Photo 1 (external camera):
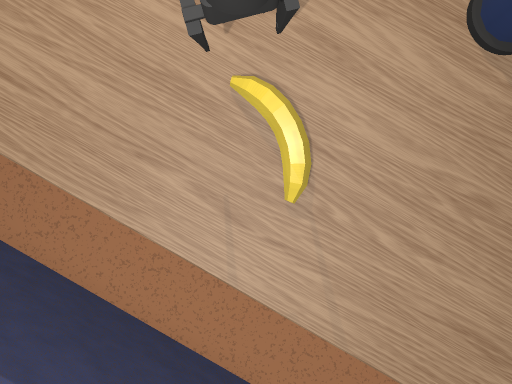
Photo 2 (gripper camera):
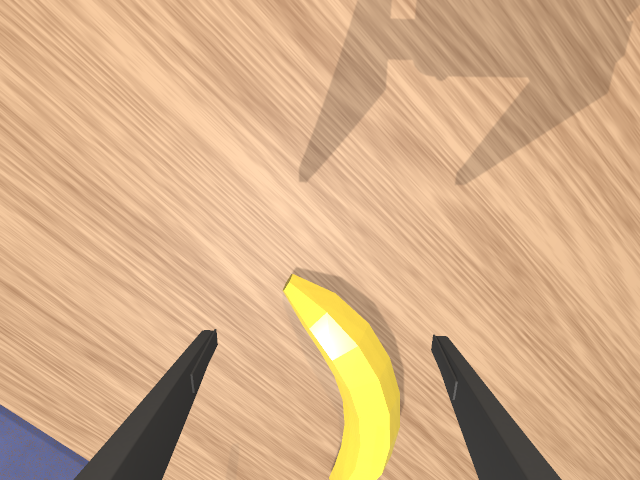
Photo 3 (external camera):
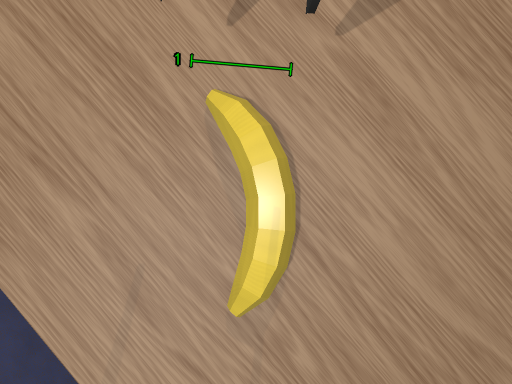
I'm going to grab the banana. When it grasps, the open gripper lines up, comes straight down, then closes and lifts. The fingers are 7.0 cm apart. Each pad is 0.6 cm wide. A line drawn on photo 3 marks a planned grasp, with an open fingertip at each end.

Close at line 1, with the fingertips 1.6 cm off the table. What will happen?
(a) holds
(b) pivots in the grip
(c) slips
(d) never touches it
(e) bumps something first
d
